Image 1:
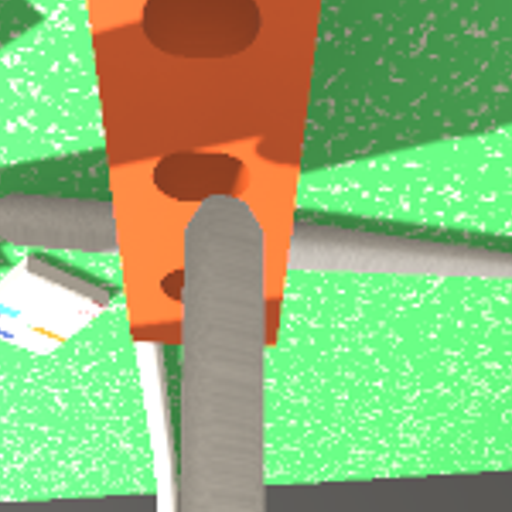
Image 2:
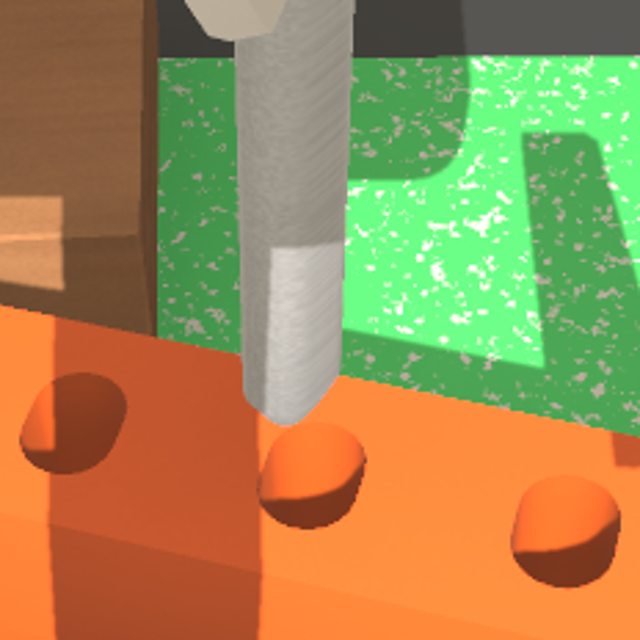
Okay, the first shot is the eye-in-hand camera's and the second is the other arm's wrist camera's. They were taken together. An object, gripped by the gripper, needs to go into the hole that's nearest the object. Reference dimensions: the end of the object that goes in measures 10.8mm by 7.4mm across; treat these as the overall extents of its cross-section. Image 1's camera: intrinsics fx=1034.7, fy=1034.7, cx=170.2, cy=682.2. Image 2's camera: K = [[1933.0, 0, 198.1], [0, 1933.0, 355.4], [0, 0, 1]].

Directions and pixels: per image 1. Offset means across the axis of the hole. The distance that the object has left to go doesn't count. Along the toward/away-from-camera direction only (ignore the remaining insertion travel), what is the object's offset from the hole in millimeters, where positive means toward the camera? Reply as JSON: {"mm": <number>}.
{"mm": 3.0}

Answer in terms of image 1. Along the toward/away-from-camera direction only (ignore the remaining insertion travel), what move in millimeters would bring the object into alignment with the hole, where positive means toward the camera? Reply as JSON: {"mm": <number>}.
{"mm": -3.0}

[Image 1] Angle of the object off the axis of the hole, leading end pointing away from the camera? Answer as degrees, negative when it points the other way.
-1

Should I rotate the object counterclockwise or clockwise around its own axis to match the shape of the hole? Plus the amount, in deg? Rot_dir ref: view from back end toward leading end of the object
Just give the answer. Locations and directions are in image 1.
22 degrees counterclockwise

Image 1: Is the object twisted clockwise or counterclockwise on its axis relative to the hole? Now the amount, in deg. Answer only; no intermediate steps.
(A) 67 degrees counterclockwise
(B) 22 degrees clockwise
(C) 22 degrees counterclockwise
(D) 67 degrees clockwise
B

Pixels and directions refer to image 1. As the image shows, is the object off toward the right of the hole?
Yes

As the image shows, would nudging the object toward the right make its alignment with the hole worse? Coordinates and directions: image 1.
Yes
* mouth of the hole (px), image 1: [201, 177]
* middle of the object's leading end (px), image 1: [225, 207]
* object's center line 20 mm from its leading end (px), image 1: [223, 347]
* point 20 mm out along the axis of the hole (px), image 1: [194, 310]
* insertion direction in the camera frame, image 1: [0.05, -0.98, 0.20]
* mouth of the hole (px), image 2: [312, 474]
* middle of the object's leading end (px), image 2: [291, 402]
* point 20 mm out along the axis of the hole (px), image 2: [308, 347]
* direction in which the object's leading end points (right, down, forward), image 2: [0.03, 0.65, 0.76]
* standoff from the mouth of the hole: 6.6 mm
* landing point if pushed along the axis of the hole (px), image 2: [293, 442]
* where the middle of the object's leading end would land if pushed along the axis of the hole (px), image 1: [227, 163]

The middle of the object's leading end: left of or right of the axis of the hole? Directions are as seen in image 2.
left

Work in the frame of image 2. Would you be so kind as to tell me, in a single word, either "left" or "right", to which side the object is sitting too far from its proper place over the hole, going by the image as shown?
left
